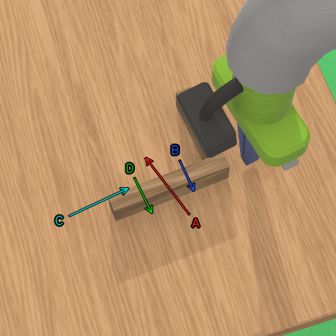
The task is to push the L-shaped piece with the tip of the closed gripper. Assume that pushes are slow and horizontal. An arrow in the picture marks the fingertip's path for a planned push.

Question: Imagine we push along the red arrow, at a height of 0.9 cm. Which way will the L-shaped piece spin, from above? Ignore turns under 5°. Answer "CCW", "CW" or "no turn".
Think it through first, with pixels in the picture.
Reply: The push goes from [189, 214] to [146, 158].
In the picture, it goes mostly up.
The center of mass is at [181, 162].
The push's line passes left of the center of mass.
Pushing up, left of the center of mass, turns it clockwise.
Answer: CW
